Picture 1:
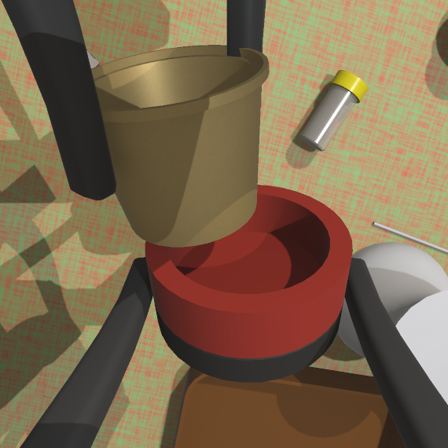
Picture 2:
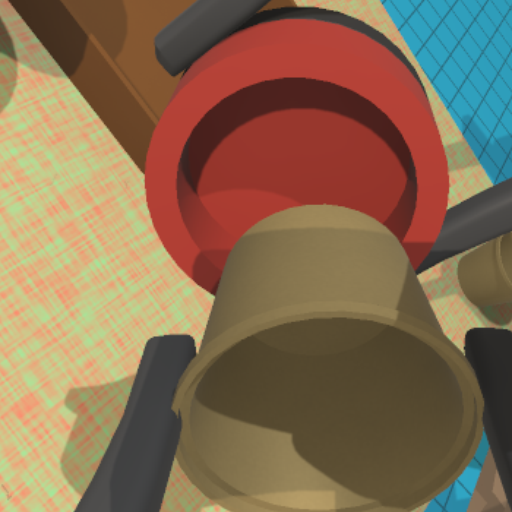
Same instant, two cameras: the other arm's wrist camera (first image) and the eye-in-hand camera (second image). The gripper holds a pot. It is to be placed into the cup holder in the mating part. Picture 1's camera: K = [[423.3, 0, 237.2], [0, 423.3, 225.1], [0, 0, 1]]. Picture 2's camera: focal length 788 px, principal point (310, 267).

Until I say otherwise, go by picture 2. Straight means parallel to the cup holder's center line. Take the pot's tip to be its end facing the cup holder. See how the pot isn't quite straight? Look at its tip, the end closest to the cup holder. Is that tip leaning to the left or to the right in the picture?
Left
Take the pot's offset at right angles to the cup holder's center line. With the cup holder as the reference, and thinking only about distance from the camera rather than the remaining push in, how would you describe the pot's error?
Further from the camera than the target
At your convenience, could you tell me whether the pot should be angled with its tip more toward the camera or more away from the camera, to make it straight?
Away
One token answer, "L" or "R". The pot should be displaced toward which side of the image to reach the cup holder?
L
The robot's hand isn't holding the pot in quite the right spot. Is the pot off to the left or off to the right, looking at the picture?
It's off to the right.
